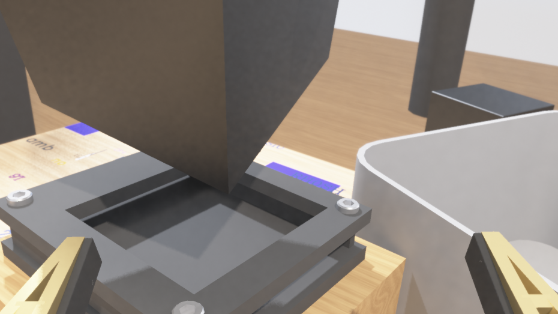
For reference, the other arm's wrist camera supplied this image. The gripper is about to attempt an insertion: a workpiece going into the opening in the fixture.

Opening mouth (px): (200, 208)
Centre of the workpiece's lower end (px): (195, 80)
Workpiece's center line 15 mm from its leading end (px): (190, 33)
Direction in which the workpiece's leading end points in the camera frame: [-0.07, 0.61, 0.79]
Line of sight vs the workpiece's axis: 47°
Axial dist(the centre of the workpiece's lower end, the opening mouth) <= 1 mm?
No
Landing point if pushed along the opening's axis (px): (197, 207)
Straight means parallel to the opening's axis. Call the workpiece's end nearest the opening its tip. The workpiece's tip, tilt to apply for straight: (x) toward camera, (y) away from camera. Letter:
x
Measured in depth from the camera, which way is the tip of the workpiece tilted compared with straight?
Away from the camera
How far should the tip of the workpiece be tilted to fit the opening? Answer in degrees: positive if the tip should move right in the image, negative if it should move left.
-3°
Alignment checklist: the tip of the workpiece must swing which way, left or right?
left
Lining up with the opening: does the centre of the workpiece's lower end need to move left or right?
Right
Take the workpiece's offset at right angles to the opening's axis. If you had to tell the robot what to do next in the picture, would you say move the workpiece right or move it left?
I'd say move it right.
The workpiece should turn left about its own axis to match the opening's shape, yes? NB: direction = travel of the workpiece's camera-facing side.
Yes
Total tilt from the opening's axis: 28°
